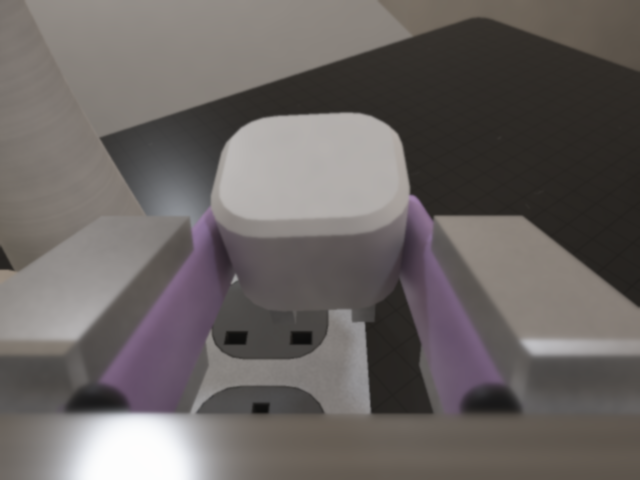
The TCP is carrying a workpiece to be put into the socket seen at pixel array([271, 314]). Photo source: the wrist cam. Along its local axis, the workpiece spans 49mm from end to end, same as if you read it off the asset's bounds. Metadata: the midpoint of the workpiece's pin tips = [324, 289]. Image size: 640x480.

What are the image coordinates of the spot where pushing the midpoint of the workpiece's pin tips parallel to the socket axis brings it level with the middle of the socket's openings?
[324, 334]
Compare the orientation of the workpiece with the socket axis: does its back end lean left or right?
Left
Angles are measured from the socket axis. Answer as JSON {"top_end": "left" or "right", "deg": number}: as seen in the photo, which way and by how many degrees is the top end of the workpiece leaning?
{"top_end": "left", "deg": 4}
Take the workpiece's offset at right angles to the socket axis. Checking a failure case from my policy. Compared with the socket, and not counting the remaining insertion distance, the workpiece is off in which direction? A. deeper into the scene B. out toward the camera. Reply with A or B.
B
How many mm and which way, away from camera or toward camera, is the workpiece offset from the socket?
10.6 mm toward the camera.
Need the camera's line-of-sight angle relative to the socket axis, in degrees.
35°
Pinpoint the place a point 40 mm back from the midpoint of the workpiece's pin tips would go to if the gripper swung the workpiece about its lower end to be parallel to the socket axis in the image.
[322, 183]
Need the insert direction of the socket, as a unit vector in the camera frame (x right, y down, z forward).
[0.00, 0.70, 0.72]
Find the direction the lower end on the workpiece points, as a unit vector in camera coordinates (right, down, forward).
[0.05, 0.64, 0.77]
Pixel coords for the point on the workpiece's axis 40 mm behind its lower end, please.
[313, 192]
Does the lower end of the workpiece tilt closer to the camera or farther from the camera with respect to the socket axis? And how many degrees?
Farther, 4°
